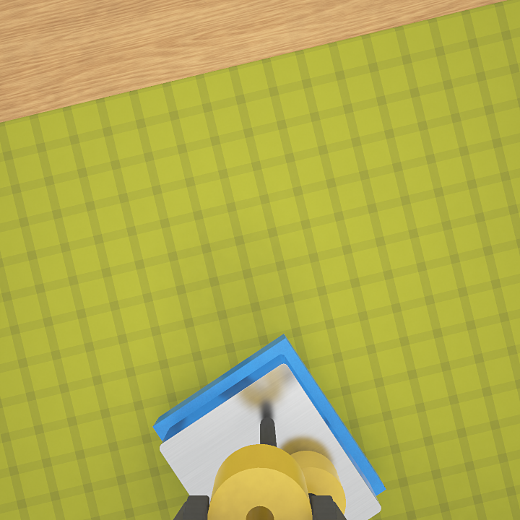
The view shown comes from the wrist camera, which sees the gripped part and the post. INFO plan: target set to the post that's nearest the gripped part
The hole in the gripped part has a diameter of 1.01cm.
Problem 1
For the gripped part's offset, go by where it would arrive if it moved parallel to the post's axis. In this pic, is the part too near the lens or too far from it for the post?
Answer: Too near

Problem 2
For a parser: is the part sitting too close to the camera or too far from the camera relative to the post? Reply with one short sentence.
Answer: It is too close to the camera.

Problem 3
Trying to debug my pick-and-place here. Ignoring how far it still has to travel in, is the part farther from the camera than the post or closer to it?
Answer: Closer

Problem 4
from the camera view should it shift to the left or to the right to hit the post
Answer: to the right

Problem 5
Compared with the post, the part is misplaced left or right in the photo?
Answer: Left
